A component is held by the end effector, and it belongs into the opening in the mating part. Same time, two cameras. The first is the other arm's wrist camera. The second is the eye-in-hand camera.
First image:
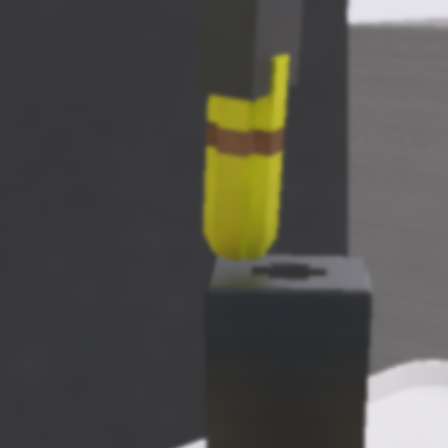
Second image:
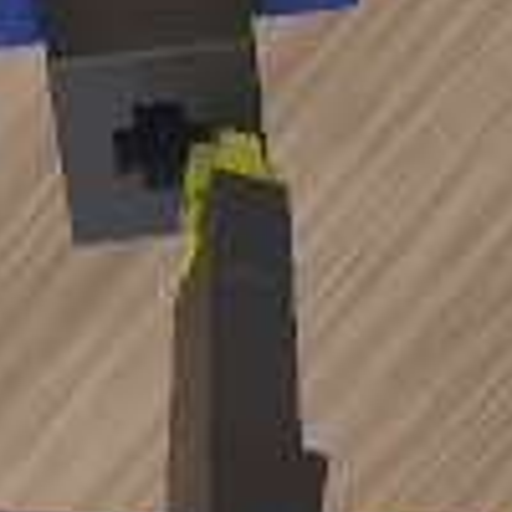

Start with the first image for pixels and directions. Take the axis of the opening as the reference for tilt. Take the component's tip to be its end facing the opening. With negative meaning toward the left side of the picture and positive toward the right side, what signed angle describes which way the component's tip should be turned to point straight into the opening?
+3°

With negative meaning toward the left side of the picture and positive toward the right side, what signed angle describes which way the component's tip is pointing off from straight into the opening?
-3°

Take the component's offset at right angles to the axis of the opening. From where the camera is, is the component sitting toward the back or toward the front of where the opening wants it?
back

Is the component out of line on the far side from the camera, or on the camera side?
On the far side from the camera, 1 mm.

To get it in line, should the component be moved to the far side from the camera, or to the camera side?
To the camera side, 1 mm.

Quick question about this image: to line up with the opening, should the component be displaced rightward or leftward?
It should be displaced rightward.

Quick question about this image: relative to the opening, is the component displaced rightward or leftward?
It's displaced leftward.

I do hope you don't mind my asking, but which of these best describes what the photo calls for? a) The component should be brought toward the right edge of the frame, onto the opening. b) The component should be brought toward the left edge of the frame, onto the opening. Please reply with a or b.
a

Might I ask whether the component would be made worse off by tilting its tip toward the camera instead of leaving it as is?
No
